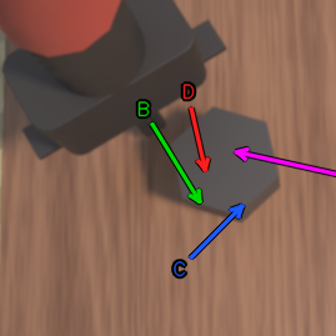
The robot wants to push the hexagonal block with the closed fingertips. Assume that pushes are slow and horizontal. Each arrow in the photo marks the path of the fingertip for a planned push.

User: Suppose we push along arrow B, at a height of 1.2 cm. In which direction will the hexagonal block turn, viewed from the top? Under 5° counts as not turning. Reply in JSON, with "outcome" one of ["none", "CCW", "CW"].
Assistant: {"outcome": "CCW"}

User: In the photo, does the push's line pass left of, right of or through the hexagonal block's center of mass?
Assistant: Left of it

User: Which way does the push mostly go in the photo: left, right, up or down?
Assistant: down

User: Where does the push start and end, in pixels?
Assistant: From (152, 124) to (199, 201)
